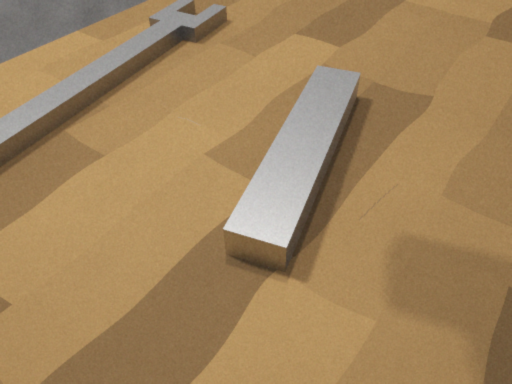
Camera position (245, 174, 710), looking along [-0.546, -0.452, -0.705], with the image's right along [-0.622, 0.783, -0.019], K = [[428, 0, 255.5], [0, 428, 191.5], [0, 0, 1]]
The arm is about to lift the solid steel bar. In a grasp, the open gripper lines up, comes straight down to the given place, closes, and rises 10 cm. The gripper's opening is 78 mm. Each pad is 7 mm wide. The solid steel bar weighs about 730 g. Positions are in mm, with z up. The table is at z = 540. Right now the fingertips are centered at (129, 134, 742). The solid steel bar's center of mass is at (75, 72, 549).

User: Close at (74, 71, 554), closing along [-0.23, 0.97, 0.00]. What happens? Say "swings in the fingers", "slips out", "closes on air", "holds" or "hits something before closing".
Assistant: holds
